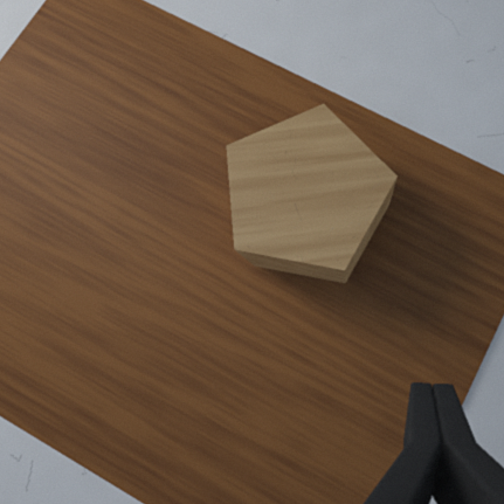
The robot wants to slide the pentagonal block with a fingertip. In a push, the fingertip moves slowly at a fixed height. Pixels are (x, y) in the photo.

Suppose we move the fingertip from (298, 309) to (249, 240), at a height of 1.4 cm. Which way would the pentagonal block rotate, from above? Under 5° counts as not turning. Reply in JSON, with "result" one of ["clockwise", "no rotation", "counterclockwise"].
{"result": "clockwise"}
